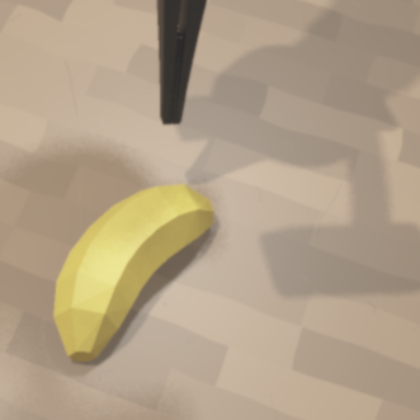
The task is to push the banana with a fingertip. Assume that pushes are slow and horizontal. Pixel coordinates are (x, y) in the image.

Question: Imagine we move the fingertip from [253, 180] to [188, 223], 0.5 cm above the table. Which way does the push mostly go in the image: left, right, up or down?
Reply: left

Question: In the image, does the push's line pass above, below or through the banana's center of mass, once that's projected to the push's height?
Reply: Through it

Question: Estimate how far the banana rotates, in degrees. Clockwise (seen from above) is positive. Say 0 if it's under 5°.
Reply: 0
